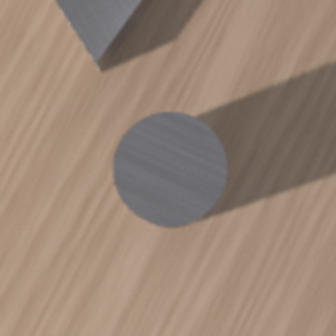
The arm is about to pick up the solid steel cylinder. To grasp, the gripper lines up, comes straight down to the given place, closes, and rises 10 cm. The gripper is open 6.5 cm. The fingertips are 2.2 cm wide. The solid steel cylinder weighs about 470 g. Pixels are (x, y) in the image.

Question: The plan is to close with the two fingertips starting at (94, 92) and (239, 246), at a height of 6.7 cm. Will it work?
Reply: No.
